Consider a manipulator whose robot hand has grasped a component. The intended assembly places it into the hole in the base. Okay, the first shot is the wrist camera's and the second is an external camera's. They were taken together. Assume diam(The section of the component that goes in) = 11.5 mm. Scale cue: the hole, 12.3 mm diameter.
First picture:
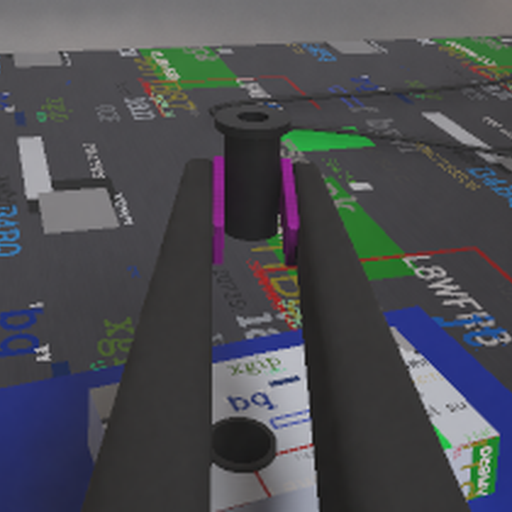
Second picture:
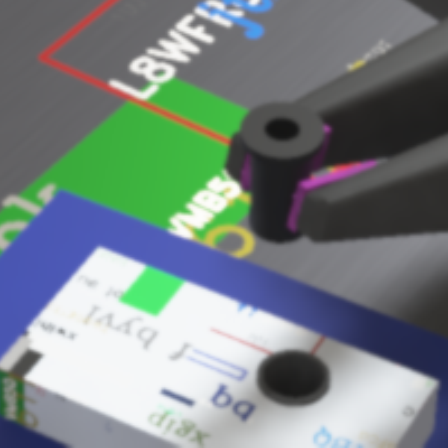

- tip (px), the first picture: [250, 228]
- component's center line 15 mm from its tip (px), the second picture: [281, 163]
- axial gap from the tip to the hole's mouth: 43.3 mm

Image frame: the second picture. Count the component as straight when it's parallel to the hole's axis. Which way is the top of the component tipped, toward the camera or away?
toward
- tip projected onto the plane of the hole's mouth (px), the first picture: [241, 423]
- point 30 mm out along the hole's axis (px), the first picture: [247, 304]

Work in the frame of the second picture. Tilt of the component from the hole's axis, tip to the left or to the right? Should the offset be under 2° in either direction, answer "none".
none
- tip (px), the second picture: [279, 222]

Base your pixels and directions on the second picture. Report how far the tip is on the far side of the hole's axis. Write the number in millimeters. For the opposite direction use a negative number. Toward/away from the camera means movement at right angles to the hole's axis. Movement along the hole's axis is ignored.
-3.6

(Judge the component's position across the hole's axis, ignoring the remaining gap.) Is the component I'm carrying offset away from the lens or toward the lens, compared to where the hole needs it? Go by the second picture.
It's offset toward the lens.
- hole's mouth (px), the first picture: [240, 441]
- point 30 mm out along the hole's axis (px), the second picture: [299, 263]
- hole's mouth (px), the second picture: [293, 375]
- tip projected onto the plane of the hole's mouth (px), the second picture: [272, 387]
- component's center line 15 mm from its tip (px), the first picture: [252, 156]

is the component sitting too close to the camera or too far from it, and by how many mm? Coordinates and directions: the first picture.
too far from the camera, 5.5 mm
